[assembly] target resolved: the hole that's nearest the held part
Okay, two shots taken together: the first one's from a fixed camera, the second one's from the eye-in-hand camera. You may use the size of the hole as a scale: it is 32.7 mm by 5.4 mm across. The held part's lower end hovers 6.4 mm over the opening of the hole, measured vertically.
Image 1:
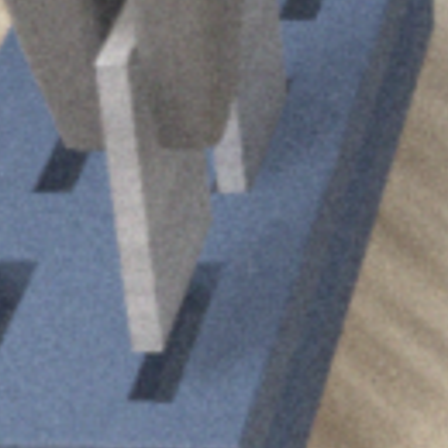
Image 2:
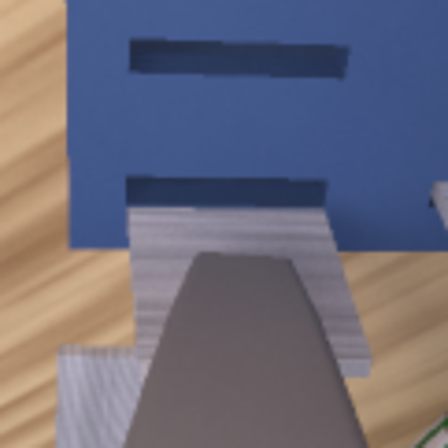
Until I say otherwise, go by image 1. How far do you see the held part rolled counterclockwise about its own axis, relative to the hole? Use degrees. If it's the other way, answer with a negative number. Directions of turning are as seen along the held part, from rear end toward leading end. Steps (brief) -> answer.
Across its leading end, its midline runs from (160, 284) to (188, 284)
Matched to the hole, that would run from (160, 284) to (188, 284)
So it's rolled about 0°
Final answer: 0
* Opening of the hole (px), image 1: (177, 329)
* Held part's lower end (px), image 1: (174, 284)
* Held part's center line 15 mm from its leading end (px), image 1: (160, 170)
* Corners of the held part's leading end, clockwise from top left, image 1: (185, 221), (213, 221), (162, 352), (132, 352)
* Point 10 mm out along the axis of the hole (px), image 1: (168, 254)
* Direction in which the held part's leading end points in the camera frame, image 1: [0.17, 0.87, 0.46]
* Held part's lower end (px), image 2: (226, 216)
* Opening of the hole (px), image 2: (227, 192)
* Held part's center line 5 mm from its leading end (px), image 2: (230, 235)
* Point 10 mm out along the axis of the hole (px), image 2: (234, 227)
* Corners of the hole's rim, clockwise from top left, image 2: (125, 176), (328, 179), (324, 207), (124, 205)
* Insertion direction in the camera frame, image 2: [-0.12, -0.62, 0.77]
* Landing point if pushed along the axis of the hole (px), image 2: (222, 194)
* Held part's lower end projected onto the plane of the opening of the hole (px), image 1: (180, 332)
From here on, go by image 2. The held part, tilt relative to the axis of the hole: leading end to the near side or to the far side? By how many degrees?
0 deg
